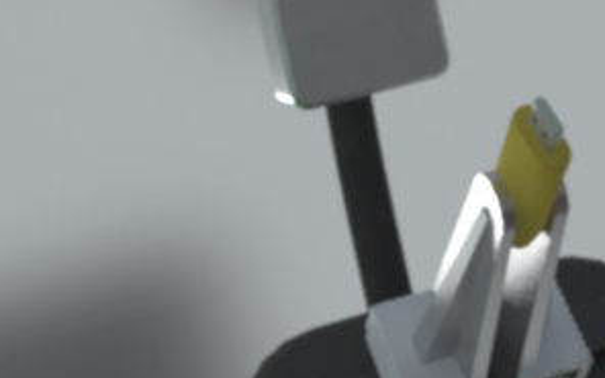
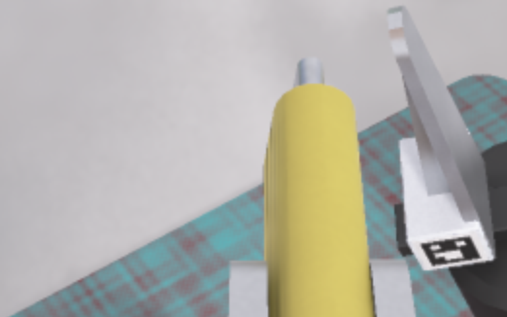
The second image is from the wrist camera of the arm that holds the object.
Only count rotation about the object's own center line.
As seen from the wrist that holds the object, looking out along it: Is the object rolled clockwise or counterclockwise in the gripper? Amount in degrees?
Clockwise, 7°
